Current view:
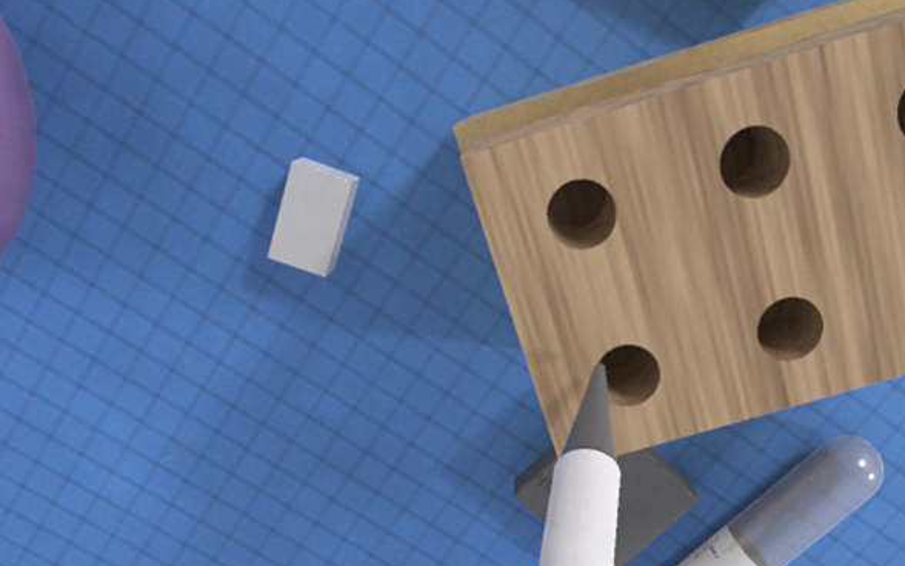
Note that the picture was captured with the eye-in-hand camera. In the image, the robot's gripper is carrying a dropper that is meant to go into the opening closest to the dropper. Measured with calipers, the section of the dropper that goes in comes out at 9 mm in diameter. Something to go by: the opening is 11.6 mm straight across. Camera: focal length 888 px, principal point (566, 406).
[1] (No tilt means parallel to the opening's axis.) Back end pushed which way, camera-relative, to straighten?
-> Toward the camera.
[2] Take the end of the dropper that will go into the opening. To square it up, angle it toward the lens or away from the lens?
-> Away from the lens
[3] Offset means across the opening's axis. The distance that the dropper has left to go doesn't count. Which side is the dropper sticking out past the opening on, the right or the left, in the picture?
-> left
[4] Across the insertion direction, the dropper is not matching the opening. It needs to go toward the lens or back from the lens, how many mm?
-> Back from the lens, 4 mm.
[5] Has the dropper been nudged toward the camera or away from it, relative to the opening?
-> Toward it
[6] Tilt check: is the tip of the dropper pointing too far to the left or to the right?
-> right
